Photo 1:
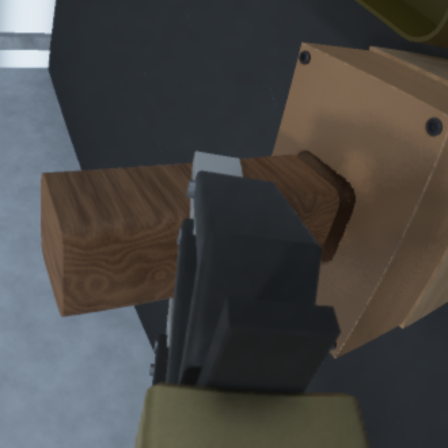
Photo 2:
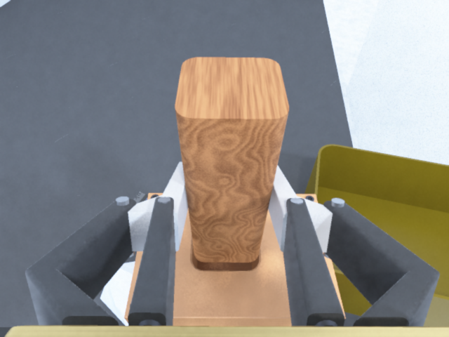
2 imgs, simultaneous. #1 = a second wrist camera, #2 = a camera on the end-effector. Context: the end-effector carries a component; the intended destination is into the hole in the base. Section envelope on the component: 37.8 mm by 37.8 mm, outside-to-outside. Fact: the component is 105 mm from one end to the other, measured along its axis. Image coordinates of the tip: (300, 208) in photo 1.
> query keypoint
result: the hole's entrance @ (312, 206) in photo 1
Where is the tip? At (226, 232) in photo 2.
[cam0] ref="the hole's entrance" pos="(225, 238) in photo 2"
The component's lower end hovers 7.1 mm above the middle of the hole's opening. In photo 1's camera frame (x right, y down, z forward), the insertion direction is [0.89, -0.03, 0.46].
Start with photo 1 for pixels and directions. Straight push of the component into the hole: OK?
Yes. It's lined up and straight, so push it straight in.
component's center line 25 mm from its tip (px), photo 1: (253, 216)
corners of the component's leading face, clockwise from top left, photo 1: (286, 149), (343, 194), (313, 268), (265, 218)
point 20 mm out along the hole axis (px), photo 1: (277, 213)
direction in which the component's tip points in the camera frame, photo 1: [0.89, -0.03, 0.46]
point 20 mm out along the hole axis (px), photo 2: (226, 221)
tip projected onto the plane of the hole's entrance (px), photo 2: (226, 238)
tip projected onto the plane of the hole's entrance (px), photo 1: (312, 205)
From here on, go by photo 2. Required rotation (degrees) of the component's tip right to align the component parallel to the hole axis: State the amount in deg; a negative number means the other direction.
-0.1
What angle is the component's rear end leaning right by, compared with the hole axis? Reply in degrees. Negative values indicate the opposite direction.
-0.1
